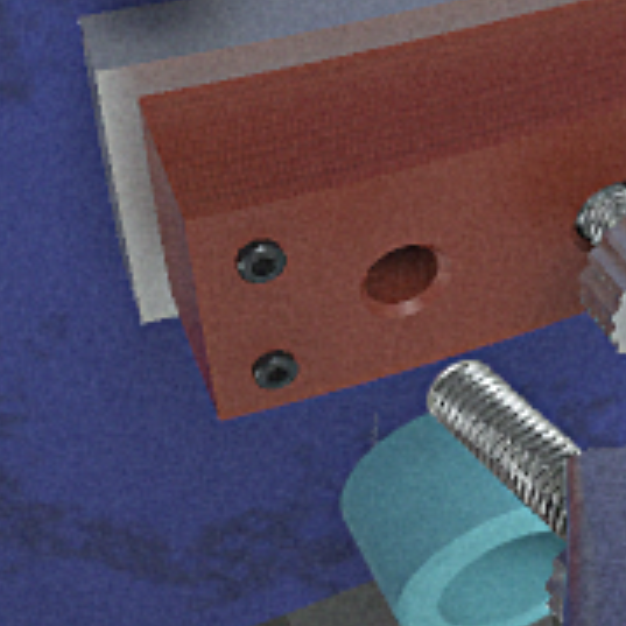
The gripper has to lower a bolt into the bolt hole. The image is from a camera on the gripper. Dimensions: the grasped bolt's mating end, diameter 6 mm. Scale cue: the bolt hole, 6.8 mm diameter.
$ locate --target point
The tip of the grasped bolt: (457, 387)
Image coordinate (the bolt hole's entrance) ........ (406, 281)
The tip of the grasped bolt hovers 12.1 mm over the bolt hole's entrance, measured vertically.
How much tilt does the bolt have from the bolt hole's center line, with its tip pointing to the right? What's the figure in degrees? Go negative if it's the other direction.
-11
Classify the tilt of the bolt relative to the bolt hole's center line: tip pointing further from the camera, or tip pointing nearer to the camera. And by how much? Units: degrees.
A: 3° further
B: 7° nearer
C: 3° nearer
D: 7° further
A
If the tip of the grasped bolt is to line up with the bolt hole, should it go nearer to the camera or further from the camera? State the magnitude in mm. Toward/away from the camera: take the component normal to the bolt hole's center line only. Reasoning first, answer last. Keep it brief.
Tip at (457, 387), bolt hole at (406, 281)
Gap along the axis ≈ 12.1 mm
Pushed straight in, it lands at (398, 293)
Its miss has a component of 6.8 px further from the camera
Scale that way ≈ 7.66 px/mm
Offset = 6.8 / 7.66 = 0.9 mm
Answer: nearer, 0.9 mm
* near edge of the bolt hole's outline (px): (392, 258)
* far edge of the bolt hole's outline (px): (419, 303)
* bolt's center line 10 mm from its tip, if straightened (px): (513, 475)
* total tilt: 11°
